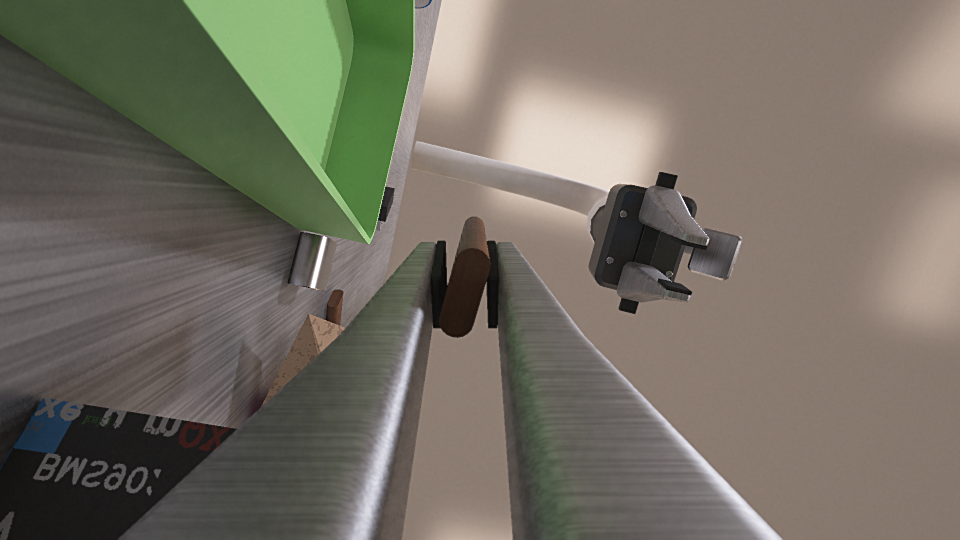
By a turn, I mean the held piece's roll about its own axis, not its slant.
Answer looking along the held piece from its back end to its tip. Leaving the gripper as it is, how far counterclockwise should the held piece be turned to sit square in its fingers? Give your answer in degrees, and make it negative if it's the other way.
16
